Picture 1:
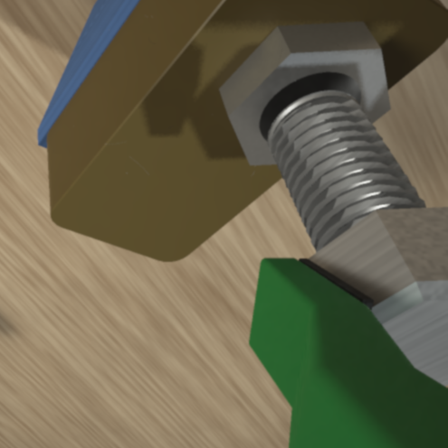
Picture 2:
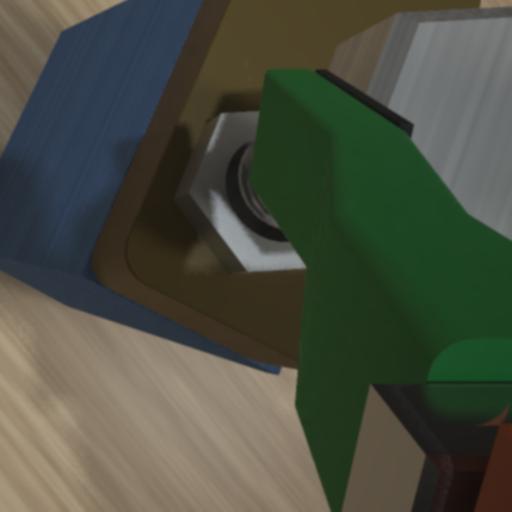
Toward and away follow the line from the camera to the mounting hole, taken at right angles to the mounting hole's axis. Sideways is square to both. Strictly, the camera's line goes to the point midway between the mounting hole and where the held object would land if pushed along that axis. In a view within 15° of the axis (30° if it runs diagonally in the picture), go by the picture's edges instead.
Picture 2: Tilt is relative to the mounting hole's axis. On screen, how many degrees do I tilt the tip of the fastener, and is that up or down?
3°, down

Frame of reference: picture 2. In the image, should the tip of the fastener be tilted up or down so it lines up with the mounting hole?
down

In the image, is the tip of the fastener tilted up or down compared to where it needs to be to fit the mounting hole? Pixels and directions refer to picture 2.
up

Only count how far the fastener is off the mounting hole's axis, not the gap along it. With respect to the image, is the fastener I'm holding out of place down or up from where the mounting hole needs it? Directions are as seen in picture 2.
up
